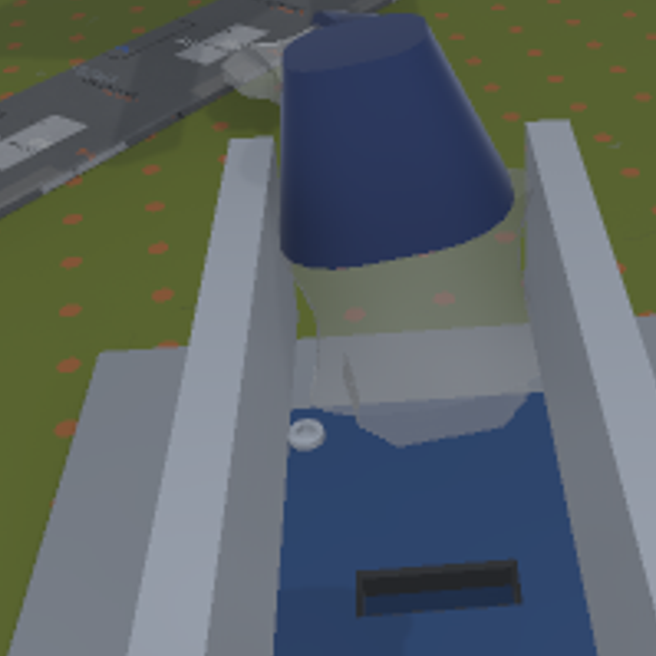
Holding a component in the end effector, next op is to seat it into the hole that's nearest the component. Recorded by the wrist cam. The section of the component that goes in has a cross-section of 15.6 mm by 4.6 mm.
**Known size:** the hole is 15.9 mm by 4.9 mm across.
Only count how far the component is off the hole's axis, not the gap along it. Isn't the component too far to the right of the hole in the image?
Yes
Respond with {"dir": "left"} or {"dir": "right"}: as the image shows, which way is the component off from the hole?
{"dir": "right"}
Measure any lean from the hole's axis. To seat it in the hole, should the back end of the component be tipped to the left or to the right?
right
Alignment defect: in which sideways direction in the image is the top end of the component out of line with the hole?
Left
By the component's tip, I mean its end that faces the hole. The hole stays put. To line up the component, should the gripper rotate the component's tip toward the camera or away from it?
Rotate the tip 3° away from the camera.
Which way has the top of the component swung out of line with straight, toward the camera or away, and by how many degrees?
Away from the camera, 3°
